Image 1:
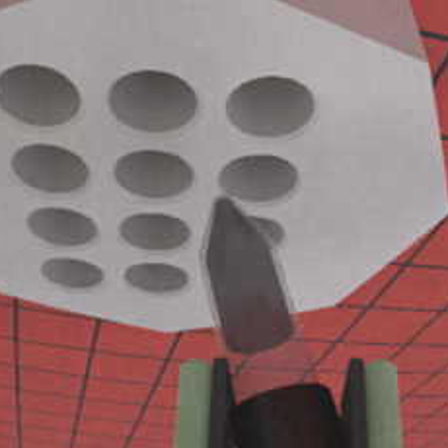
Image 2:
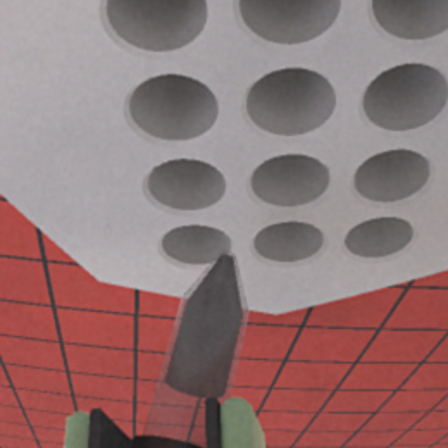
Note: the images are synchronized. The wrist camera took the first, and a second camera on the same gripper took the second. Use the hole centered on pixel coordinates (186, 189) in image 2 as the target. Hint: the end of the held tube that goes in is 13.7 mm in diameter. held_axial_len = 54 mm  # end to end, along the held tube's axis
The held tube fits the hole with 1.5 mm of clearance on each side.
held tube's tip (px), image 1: (222, 198)
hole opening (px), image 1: (258, 182)
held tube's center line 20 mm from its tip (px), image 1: (246, 288)
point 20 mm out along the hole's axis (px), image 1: (262, 265)
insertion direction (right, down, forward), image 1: [-0.06, -0.69, 0.72]
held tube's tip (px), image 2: (227, 254)
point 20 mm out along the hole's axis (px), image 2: (181, 269)
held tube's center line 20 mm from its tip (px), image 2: (206, 341)
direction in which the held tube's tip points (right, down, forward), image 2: [0.26, -0.75, 0.61]
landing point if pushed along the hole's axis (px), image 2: (228, 214)
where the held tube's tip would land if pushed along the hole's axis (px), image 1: (221, 154)
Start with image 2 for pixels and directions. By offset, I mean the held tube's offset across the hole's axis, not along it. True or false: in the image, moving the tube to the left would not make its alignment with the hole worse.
True
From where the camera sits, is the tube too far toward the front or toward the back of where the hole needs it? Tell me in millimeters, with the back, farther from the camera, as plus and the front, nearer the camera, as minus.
+8.0 mm
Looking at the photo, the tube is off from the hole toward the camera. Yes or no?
No
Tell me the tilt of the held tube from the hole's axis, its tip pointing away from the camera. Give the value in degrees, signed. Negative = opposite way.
-4
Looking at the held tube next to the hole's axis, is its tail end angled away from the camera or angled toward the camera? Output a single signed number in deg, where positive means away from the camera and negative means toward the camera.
4
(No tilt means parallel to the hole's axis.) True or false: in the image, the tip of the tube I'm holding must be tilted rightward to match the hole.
False
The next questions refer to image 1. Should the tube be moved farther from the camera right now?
Yes
